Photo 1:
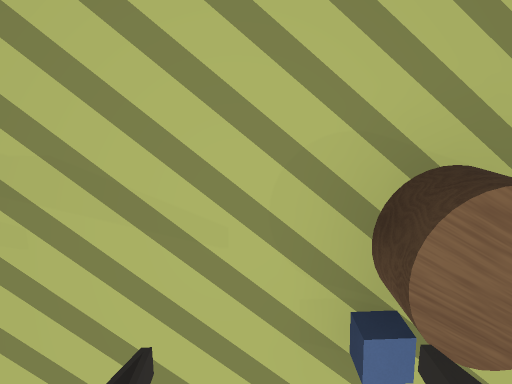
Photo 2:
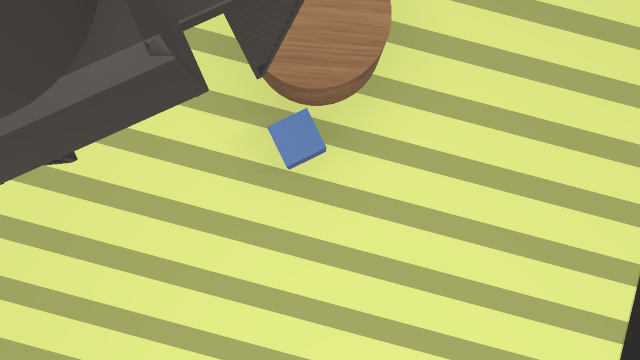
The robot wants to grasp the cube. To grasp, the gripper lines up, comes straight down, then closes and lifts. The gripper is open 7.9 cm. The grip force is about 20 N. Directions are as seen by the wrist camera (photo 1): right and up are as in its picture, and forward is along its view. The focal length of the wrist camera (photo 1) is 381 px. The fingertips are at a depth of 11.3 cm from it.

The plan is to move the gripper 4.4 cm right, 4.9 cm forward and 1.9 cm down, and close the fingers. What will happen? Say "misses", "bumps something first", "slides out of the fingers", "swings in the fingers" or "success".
success

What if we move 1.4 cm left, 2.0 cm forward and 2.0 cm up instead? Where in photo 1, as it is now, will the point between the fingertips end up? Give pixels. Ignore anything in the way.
(240, 276)

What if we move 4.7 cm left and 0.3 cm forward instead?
(130, 354)

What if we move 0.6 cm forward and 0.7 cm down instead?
(284, 373)
